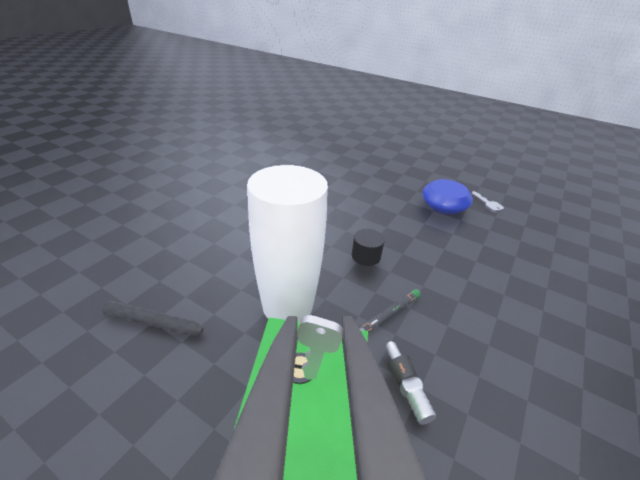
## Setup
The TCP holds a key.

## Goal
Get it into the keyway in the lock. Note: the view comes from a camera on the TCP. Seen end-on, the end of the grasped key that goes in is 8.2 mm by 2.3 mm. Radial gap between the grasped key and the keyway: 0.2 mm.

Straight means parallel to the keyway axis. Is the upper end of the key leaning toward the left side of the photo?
No

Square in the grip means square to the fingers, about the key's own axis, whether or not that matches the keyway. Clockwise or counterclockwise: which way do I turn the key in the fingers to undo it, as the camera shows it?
counterclockwise

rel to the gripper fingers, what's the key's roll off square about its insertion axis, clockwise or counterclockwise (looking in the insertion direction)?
clockwise

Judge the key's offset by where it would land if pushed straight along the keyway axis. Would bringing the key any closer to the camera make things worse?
Yes

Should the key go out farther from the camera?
Yes

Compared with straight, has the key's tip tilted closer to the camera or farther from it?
Farther from the camera.

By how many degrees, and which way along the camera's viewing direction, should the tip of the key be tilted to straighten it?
6° toward the camera

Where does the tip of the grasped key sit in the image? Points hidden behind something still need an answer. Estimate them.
x=307, y=376

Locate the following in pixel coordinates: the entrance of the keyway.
x=300, y=366

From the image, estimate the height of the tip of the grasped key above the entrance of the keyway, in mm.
29.2 mm

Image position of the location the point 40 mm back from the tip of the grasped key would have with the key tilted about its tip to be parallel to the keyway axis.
x=311, y=324

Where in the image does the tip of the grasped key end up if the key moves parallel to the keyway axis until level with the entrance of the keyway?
x=305, y=406

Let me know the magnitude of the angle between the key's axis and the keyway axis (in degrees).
8 degrees
